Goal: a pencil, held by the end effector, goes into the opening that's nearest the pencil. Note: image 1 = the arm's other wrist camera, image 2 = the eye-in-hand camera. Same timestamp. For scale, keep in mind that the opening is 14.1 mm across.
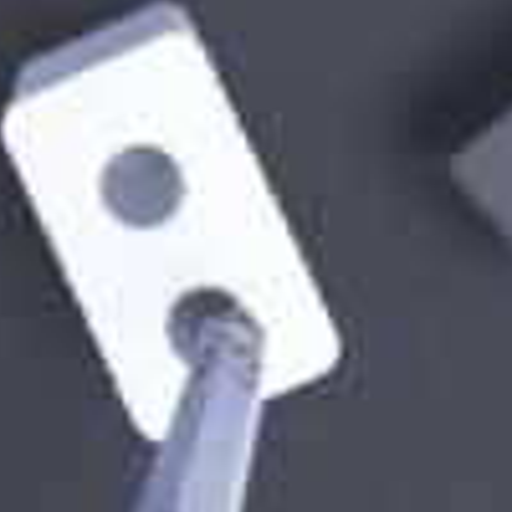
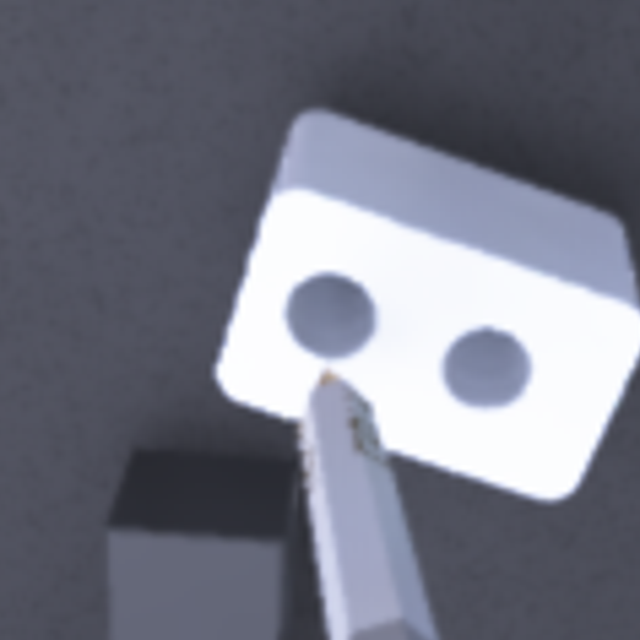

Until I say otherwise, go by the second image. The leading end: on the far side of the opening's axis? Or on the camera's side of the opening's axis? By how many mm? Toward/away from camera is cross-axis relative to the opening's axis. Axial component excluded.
Far side, 7.4 mm

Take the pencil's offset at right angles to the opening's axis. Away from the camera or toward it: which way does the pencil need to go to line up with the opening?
toward

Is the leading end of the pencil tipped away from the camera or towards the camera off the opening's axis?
Away

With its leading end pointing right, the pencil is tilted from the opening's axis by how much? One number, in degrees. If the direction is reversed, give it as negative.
-7
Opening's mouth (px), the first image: [209, 330]
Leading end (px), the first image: [246, 305]
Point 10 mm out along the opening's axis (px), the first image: [213, 353]
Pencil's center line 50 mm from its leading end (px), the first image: [213, 424]
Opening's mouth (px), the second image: [330, 317]
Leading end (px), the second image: [326, 367]
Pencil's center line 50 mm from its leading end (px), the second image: [355, 506]
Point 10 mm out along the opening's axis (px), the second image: [325, 346]
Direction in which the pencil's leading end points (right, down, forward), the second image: [-0.15, -0.47, 0.87]
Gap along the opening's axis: 1.5 mm
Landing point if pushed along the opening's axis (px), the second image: [326, 363]
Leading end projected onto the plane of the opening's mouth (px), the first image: [245, 301]
